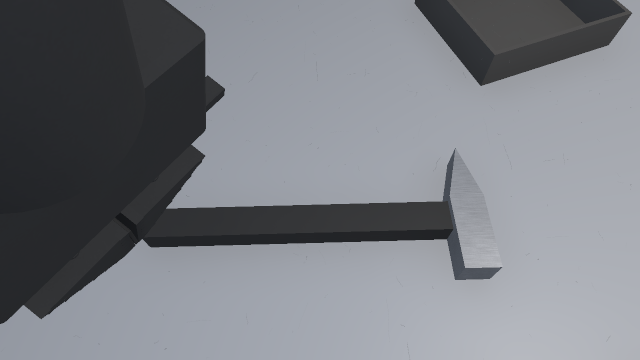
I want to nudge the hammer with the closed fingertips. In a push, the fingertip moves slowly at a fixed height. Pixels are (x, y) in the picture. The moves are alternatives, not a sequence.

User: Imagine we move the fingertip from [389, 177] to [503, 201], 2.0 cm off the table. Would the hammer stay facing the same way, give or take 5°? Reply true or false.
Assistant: false

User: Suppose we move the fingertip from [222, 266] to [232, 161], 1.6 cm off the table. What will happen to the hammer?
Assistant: It slides, and turns clockwise by about 25° (seen from above).

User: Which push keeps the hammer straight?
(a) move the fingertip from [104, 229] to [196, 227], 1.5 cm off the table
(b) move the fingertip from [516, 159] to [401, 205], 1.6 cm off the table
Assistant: (a)

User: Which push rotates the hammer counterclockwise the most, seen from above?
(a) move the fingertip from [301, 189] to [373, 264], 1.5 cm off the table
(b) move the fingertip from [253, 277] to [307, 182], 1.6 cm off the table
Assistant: (a)
